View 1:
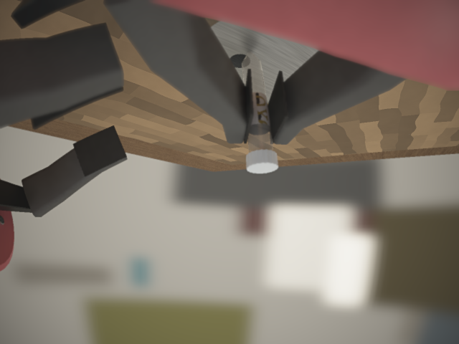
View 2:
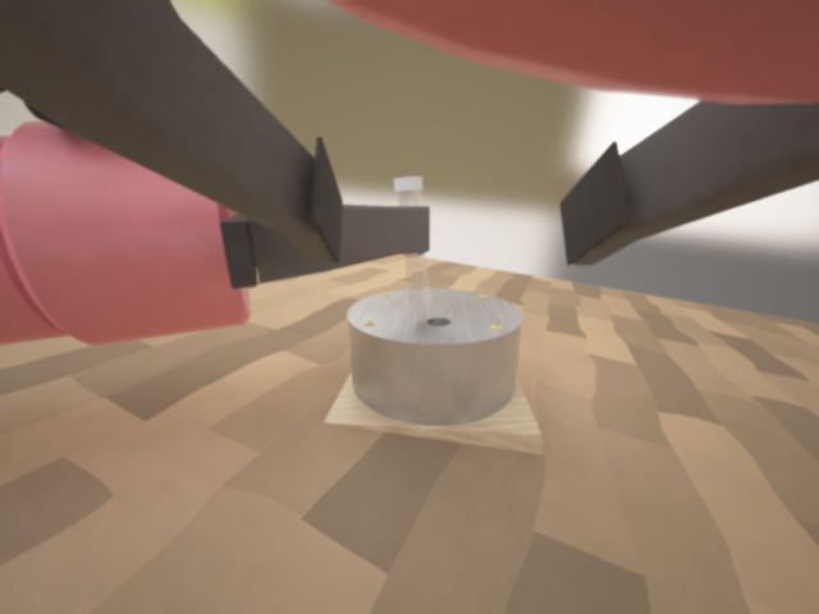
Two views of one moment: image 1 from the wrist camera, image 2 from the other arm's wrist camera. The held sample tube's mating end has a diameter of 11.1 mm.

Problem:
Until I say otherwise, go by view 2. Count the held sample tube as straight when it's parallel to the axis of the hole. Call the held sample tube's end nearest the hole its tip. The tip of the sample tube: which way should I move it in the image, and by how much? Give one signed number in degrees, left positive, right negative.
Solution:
5.2°
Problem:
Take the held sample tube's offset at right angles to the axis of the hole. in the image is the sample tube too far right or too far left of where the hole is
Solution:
too far left
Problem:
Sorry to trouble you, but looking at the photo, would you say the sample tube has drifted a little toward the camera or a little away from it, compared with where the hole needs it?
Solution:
away
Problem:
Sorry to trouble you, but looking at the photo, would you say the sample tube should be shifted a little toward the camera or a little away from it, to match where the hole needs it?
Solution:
toward
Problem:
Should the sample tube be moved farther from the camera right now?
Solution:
No
